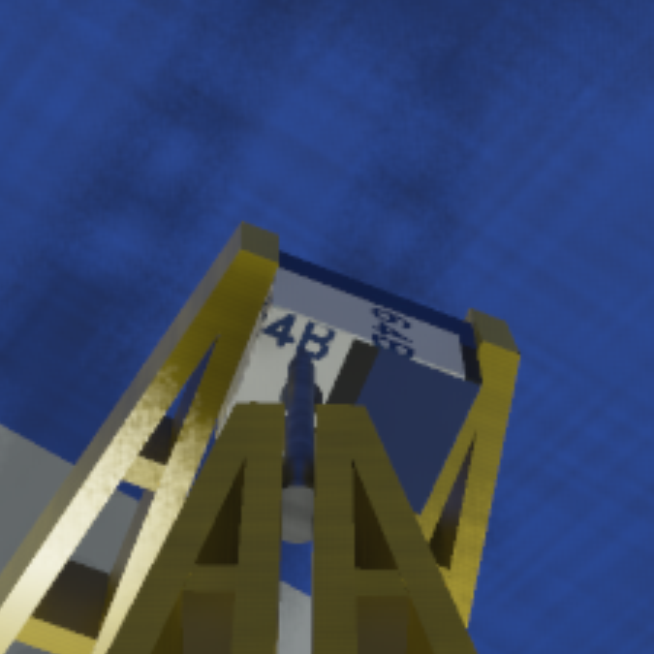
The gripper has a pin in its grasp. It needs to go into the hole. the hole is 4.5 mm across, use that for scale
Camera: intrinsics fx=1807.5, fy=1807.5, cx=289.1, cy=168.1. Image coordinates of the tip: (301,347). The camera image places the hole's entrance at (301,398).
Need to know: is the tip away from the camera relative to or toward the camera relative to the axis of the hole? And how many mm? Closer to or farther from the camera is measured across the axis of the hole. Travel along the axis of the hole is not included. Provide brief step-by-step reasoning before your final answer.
Tip at (301,347), hole at (301,398)
Gap along the axis ≈ 1.2 mm
Pushed straight in, it lands at (301,343)
Its miss has a component of 55.2 px toward the camera
Scale that way ≈ 8.93 px/mm
Offset = 55.2 / 8.93 = 6.2 mm
Answer: toward, 6.2 mm
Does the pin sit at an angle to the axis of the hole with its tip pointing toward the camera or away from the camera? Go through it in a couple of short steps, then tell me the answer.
If it were straight, the pin would be seen about 23° from end-on
It's seen about 31° from end-on
Its back end leans 31 - 23 = 8° away from the camera, so its tip points toward the camera
Answer: toward
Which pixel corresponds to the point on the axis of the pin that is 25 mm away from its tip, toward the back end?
(298,492)
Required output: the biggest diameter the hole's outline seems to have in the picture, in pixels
43 px
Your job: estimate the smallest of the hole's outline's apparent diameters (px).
39 px
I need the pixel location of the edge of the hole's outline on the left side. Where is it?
(279,397)
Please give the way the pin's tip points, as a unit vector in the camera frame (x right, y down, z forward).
[0.02, -0.43, 0.90]
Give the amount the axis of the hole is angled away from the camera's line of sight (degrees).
25 degrees
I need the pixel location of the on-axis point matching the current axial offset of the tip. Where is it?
(300,403)
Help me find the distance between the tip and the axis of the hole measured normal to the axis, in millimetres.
6.2 mm
